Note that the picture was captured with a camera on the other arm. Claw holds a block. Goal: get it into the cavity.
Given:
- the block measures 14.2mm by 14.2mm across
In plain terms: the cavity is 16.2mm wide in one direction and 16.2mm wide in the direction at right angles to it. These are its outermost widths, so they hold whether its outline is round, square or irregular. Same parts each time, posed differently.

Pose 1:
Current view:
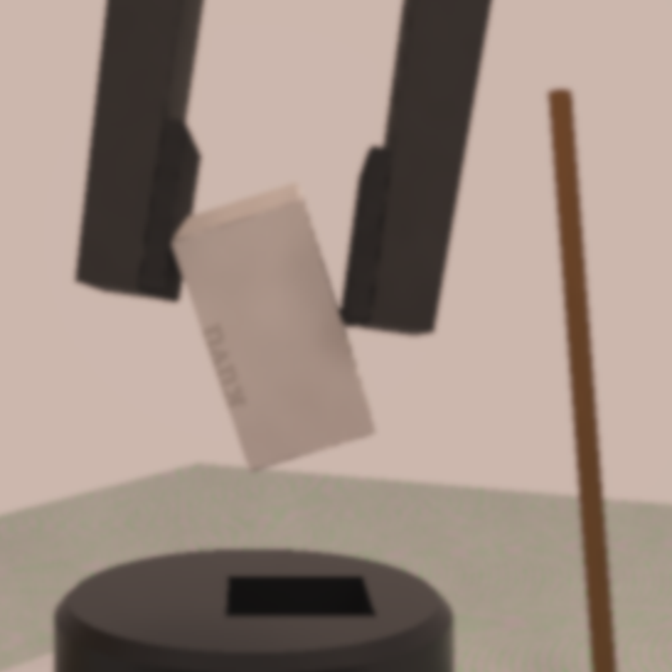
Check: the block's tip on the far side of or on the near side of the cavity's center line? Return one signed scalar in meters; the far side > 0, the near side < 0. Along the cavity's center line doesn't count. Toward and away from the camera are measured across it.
-0.0019
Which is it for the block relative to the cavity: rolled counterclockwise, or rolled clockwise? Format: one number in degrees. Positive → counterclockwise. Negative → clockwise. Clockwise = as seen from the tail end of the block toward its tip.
-2.2
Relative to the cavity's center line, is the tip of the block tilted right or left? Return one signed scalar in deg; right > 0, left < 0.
17.5
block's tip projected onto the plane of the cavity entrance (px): [311, 600]
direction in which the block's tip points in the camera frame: [0.31, 0.94, 0.16]
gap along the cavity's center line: 0.0188 m

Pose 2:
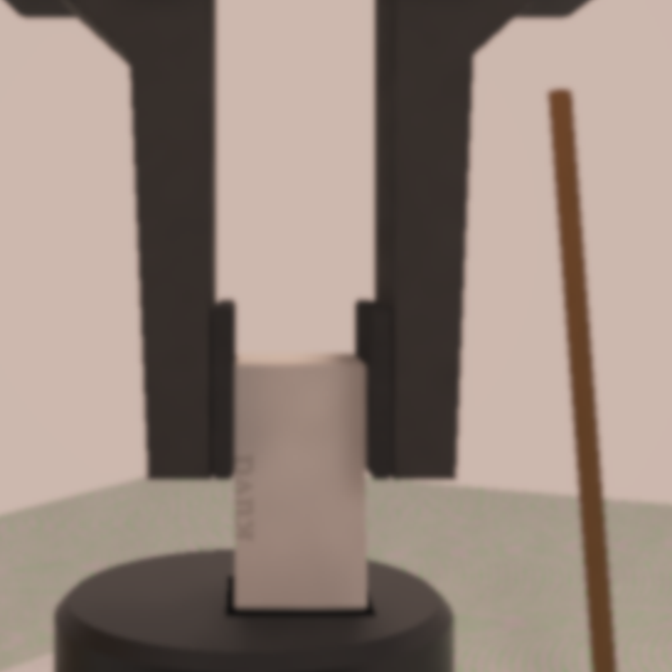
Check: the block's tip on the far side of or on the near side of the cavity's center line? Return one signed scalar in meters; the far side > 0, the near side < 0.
0.0000
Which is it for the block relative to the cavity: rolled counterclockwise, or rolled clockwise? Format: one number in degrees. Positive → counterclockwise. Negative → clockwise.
0.0
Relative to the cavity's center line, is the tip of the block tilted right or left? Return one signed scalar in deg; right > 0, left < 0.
0.0
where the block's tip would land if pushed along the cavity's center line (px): [298, 595]
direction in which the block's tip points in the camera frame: [0.00, 1.00, -0.02]
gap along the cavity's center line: 0.0004 m

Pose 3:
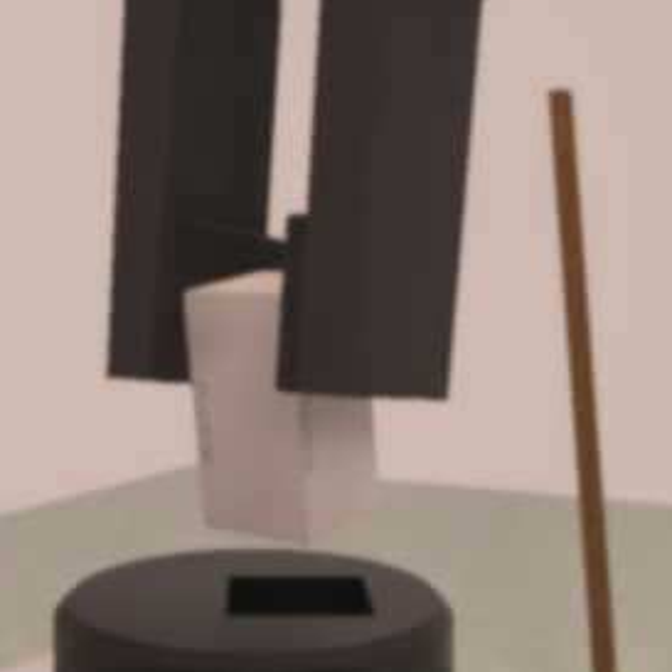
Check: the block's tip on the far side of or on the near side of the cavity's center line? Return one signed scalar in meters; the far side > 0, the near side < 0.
-0.0016
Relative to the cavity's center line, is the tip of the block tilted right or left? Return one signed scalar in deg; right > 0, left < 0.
4.5
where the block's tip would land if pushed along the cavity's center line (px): [293, 599]
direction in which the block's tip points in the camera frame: [0.08, 0.99, 0.10]
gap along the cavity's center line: 0.0094 m

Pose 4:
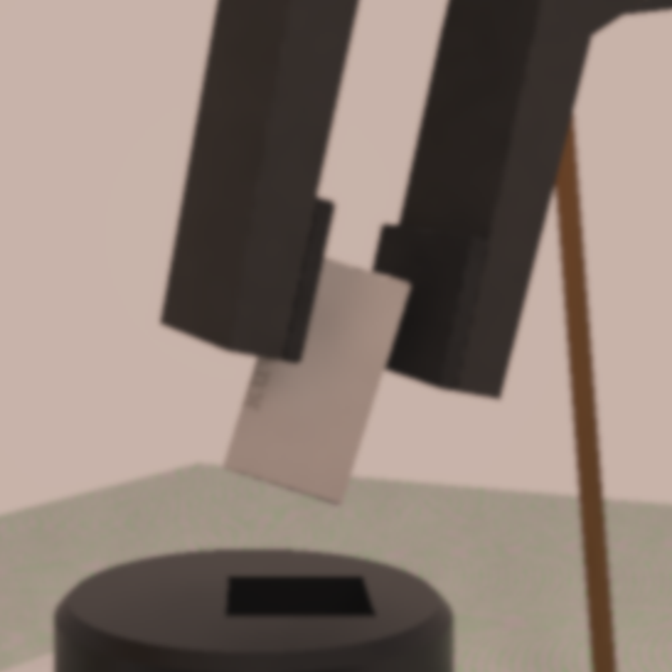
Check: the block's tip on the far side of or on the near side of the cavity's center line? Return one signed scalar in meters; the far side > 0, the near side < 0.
0.0071
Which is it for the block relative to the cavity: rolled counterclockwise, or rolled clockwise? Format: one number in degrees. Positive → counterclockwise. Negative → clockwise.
-2.5
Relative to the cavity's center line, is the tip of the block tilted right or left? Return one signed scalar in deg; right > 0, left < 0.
-17.4
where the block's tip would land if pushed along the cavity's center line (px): [282, 578]
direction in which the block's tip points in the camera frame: [-0.30, 0.95, 0.00]
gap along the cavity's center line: 0.0122 m

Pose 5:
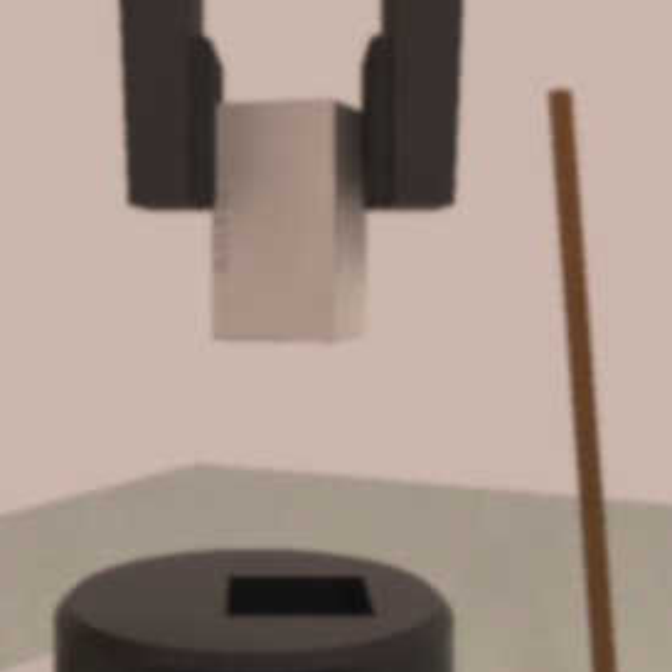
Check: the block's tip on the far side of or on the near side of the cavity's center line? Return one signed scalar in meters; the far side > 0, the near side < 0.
0.0015
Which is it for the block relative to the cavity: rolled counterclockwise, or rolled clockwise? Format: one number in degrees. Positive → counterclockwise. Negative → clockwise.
-19.6
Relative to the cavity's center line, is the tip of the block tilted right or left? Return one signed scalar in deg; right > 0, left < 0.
0.0
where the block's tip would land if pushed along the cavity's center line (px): [291, 591]
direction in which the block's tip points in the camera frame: [0.00, 1.00, -0.02]
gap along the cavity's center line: 0.0291 m

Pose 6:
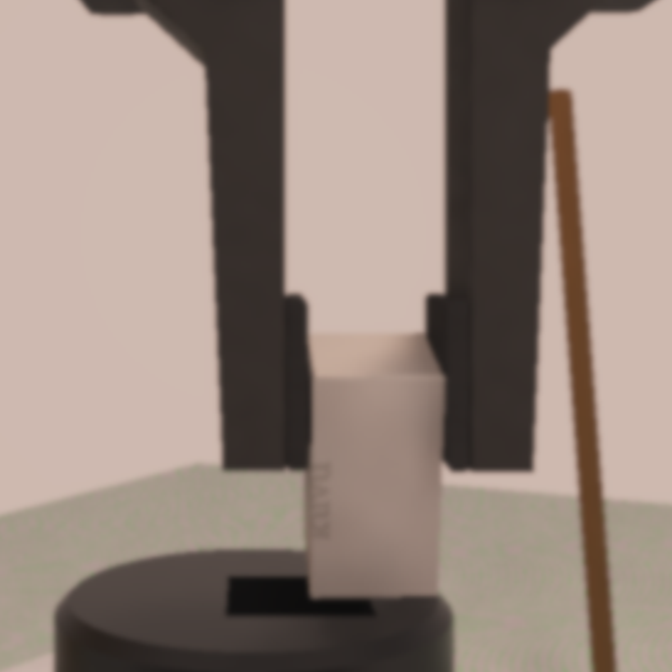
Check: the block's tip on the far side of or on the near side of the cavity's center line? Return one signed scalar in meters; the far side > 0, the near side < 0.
0.0053
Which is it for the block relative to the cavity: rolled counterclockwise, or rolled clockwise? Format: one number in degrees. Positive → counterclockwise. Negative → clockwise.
0.8
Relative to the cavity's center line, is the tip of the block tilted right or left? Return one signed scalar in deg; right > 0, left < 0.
-0.6
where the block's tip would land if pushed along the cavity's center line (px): [367, 583]
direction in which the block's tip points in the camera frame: [0.01, 0.97, 0.25]
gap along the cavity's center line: 0.0020 m

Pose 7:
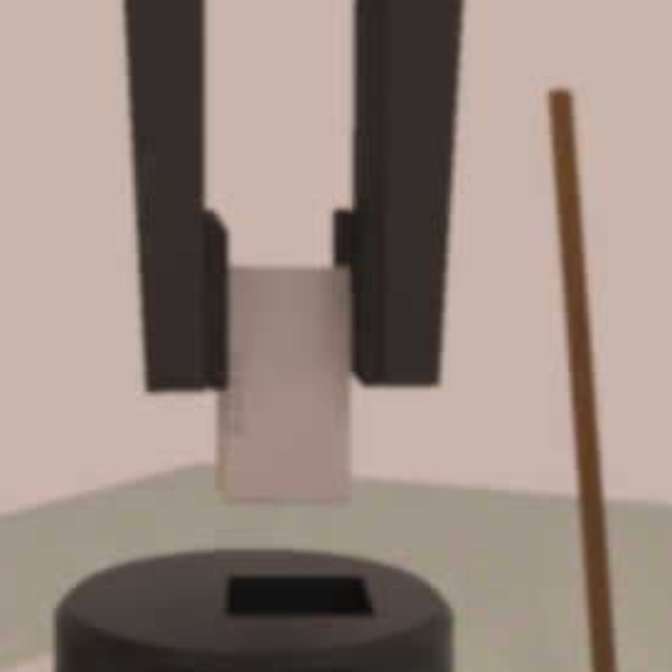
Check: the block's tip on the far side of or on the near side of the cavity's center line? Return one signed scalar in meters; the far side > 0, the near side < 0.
0.0045
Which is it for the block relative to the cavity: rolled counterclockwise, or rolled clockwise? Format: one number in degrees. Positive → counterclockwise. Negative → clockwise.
5.6
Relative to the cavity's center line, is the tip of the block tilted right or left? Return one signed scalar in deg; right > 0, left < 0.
-0.2
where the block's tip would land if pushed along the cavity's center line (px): [280, 584]
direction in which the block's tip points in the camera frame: [-0.01, 0.99, -0.12]
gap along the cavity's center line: 0.0103 m
